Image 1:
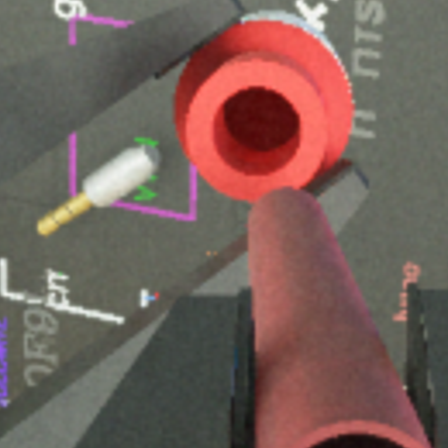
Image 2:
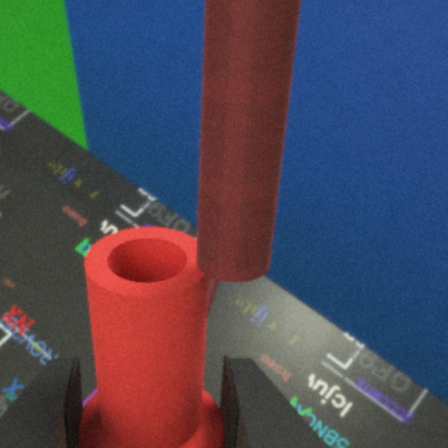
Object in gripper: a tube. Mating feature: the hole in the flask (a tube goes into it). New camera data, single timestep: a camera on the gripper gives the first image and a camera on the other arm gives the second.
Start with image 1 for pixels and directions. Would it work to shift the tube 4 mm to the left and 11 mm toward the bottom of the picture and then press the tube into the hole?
No. That move goes the wrong way. Tilt the tube's rear end 2.1° to the left, pivoting on its tip. Shift the tube 4 mm to the left and 11 mm toward the top of the picture. Then guide it straight in.
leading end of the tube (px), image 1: (286, 225)
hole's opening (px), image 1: (257, 131)
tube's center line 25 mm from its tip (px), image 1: (293, 255)
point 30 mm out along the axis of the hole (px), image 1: (249, 157)
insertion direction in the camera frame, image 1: [-0.03, -0.11, 0.99]
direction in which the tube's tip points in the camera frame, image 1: [-0.07, -0.09, 0.99]
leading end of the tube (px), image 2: (232, 262)
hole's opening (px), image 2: (147, 259)
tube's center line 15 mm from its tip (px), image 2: (241, 151)
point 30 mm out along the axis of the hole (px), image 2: (141, 22)
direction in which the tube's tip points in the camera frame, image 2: [0.01, 0.81, 0.58]
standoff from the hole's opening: 2 mm
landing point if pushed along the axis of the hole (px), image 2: (231, 273)
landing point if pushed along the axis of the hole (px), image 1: (286, 223)

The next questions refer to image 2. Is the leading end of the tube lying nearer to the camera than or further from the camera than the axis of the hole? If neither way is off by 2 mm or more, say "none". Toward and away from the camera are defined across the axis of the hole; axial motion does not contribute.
nearer
